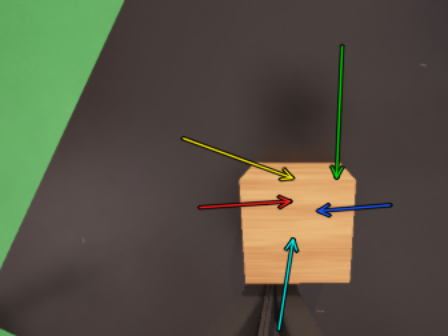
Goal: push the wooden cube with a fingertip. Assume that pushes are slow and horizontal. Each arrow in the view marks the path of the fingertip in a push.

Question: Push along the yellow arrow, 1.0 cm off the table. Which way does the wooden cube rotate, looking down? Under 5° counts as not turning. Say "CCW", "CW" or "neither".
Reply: CW
